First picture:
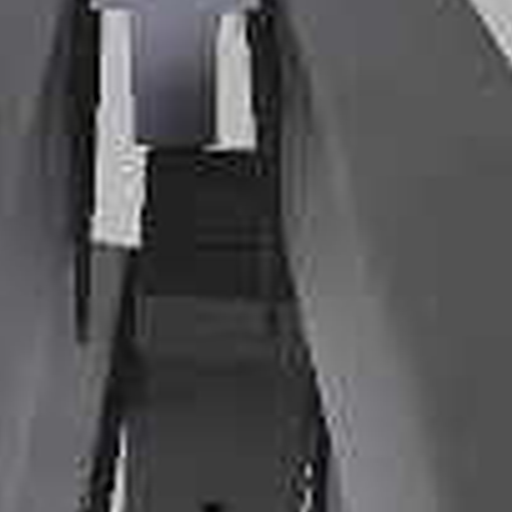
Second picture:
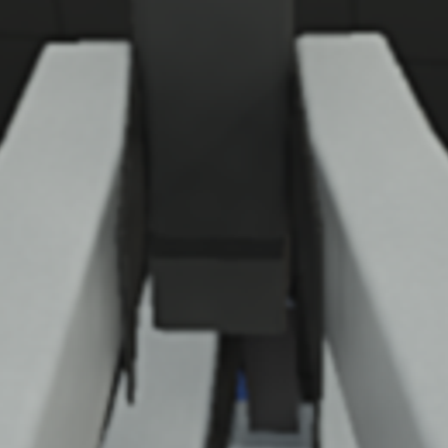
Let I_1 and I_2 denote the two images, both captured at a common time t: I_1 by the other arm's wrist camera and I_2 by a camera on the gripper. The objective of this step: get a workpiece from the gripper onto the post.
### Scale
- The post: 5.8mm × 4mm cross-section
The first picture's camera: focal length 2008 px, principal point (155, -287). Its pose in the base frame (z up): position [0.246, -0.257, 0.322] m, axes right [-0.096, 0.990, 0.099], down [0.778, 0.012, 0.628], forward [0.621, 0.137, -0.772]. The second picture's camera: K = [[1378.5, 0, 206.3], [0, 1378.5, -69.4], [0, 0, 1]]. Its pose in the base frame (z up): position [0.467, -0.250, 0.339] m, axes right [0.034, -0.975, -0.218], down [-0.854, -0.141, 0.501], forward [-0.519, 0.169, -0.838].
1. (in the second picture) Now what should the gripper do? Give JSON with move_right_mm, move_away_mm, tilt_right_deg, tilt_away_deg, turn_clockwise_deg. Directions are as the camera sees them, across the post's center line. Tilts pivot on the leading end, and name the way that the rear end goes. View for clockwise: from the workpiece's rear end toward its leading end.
{"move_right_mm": 5.1, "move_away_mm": 5.2, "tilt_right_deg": -2, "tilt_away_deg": 0, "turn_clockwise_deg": 3}
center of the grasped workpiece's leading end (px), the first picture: (238, 220)
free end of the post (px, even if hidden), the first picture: (175, 125)
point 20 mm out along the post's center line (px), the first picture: (177, 265)
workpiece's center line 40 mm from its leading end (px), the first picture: (216, 459)
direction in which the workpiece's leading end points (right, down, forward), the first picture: [0.02, -0.69, -0.73]
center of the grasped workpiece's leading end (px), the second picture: (221, 298)
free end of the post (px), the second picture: (268, 287)
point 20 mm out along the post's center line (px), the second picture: (260, 130)
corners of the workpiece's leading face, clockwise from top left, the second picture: (162, 262), (287, 265), (285, 336), (150, 333)
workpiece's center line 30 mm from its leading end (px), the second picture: (214, 43)
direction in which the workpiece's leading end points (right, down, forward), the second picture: [0.03, 0.92, 0.39]
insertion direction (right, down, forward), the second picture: [0.06, 0.92, 0.39]
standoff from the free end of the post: 3 mm
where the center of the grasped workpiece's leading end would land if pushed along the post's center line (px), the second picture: (223, 321)
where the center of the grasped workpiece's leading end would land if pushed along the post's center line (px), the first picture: (239, 198)
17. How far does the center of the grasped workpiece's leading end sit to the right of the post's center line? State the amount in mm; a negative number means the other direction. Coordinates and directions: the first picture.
4
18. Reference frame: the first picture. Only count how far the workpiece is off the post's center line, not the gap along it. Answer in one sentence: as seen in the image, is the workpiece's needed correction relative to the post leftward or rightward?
Its needed correction is leftward.
